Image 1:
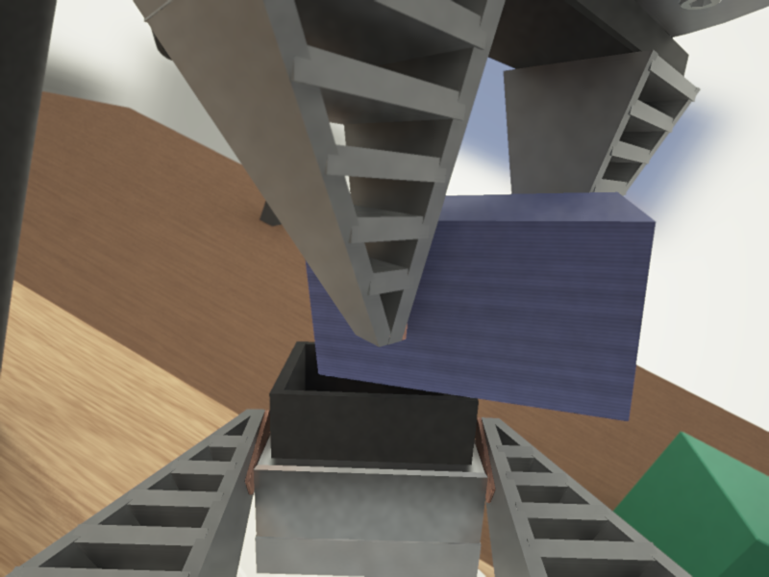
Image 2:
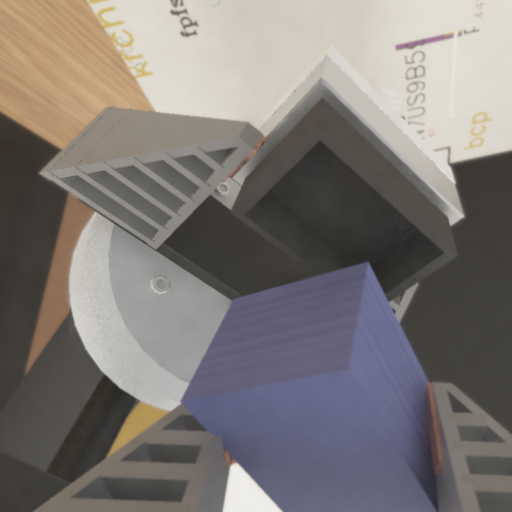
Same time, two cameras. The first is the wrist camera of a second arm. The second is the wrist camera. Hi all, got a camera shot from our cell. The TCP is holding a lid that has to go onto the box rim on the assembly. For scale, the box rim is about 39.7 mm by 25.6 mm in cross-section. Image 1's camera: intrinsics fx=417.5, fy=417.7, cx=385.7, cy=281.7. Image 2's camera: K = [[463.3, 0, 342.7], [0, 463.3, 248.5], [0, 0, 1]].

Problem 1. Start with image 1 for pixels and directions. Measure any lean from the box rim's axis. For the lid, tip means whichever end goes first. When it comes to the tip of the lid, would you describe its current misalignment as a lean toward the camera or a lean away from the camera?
Away

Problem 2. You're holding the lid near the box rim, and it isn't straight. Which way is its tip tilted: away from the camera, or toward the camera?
away

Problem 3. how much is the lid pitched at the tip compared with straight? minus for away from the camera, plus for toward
-3.5°

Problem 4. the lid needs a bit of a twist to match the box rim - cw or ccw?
ccw

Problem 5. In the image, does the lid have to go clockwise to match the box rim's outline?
No.

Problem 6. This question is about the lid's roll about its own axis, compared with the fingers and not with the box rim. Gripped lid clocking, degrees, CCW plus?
+26.7°

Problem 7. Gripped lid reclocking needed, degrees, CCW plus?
-26.7°

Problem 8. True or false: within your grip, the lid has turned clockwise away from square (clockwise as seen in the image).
False

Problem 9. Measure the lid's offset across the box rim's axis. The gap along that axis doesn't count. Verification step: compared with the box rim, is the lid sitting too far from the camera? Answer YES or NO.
NO

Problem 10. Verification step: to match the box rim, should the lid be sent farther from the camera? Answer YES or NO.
YES

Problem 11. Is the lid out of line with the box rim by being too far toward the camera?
Yes

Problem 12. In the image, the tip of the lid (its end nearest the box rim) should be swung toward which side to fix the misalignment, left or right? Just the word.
left

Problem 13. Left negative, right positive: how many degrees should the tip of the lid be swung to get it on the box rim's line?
-5.4°

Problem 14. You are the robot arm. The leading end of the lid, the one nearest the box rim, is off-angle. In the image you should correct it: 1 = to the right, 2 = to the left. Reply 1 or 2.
2

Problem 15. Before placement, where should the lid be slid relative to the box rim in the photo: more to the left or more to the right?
It should be slid more to the left.
